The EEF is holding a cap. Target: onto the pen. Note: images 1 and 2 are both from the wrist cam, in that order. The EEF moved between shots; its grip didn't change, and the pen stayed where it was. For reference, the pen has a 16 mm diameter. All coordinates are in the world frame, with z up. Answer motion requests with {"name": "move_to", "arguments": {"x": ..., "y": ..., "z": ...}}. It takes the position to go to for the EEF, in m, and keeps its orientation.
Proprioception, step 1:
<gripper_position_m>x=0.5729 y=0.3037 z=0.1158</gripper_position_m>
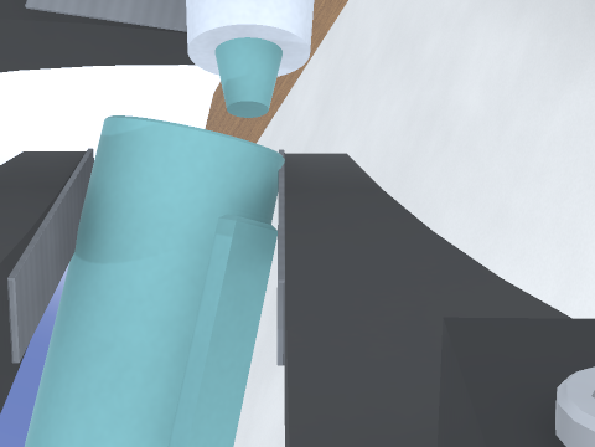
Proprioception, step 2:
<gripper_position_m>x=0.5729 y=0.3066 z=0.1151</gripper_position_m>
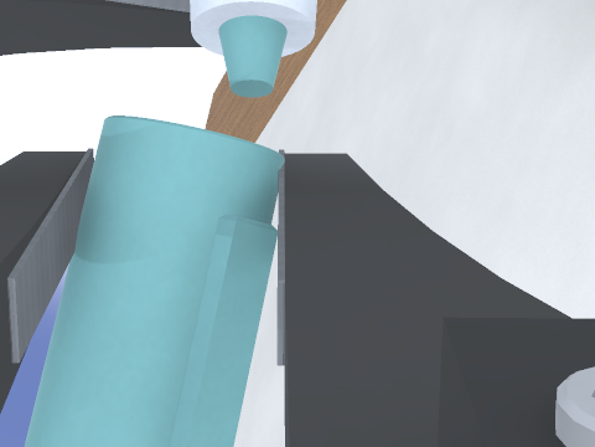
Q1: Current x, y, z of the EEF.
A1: x=0.5729 y=0.3066 z=0.1151
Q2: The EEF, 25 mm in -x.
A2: {"name": "move_to", "arguments": {"x": 0.5479, "y": 0.3066, "z": 0.1151}}
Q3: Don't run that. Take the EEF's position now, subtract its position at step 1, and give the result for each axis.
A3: x=0.0000 y=0.0029 z=-0.0007
